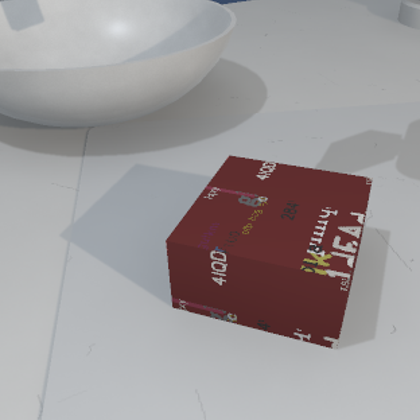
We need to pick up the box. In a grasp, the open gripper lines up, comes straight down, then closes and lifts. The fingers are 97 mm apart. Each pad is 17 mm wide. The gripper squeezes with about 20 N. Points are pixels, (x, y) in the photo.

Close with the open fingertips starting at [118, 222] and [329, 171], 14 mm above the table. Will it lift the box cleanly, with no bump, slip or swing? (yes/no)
no
